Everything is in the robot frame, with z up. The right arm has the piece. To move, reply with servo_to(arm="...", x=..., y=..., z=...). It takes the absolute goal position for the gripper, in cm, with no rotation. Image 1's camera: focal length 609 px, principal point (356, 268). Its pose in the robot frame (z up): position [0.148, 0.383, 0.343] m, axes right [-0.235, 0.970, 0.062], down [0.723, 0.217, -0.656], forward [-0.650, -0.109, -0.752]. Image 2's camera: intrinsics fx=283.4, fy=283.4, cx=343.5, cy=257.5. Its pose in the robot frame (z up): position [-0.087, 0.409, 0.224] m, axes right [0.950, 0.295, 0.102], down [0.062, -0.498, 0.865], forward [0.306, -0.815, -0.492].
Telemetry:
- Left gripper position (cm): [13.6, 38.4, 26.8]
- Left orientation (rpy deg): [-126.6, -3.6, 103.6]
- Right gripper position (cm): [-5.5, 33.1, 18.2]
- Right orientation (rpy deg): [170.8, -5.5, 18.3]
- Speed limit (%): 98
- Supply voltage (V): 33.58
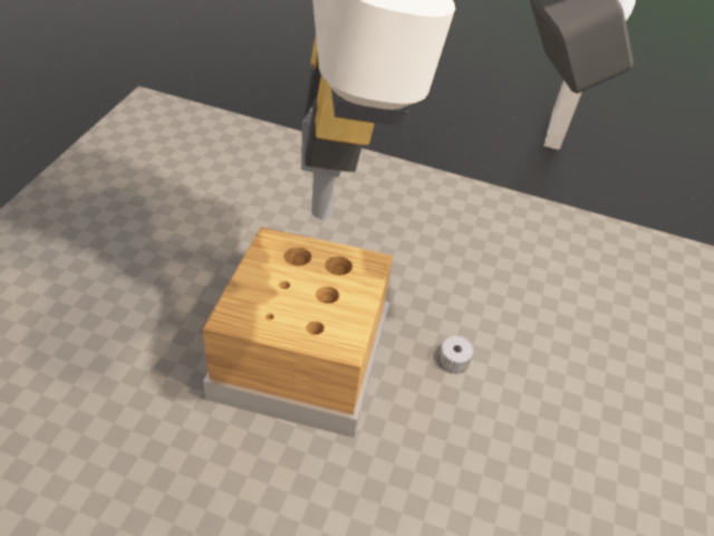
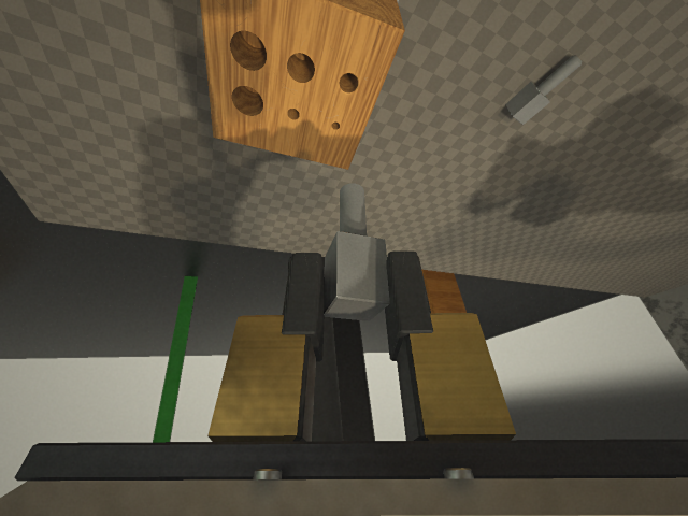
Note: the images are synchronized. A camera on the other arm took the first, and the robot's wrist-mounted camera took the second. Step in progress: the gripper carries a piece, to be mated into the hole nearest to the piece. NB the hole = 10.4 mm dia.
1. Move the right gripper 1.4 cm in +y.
servo_to(arm="right", x=-5.5, y=34.5, z=18.2)
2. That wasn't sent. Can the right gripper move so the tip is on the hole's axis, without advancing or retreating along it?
servo_to(arm="right", x=-5.5, y=33.1, z=18.2)
